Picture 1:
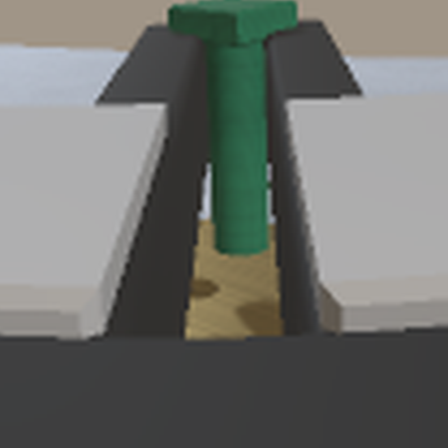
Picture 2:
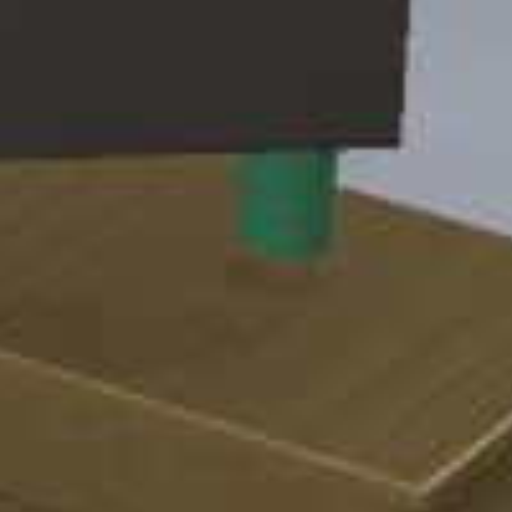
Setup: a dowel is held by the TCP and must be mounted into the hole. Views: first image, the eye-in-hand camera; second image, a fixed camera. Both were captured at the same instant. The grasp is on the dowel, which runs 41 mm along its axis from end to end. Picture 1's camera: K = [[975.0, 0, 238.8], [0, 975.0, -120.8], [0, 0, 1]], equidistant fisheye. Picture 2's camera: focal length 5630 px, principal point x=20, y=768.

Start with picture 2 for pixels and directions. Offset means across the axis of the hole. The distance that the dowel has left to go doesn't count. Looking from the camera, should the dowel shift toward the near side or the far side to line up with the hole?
Far side
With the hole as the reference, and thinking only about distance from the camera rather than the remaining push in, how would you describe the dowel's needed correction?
Further from the camera
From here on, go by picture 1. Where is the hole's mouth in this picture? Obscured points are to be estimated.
x=190, y=288
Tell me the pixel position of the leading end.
x=241, y=245
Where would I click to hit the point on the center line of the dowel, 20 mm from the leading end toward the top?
x=237, y=130
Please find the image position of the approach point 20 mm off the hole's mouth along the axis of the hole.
x=190, y=176
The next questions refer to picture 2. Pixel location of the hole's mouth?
x=269, y=274
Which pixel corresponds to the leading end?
x=284, y=238
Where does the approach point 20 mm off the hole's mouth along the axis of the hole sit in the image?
x=280, y=91
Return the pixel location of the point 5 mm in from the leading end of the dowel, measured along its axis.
x=287, y=191
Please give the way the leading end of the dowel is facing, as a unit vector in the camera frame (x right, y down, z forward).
[-0.03, 0.87, 0.48]
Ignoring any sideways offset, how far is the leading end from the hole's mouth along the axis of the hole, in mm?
8.1 mm
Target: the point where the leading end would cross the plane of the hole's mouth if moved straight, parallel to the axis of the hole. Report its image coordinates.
x=280, y=313
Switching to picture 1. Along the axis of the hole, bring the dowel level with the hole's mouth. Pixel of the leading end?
x=241, y=290
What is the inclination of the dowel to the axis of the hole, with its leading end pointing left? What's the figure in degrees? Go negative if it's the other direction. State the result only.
-3
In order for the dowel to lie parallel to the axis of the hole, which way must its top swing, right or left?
Right
